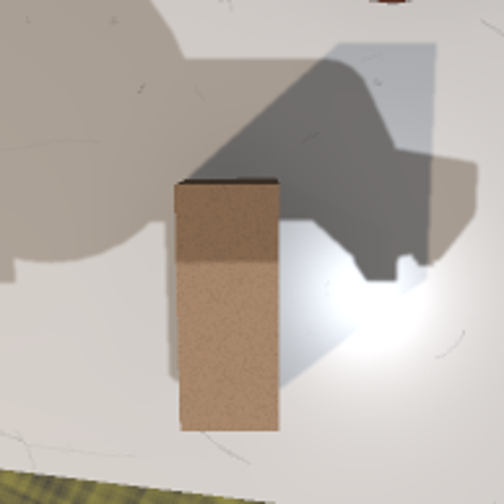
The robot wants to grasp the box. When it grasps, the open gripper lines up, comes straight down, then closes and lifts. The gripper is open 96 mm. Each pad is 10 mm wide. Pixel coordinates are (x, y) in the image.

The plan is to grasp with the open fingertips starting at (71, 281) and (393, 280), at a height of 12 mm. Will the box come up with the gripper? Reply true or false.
true
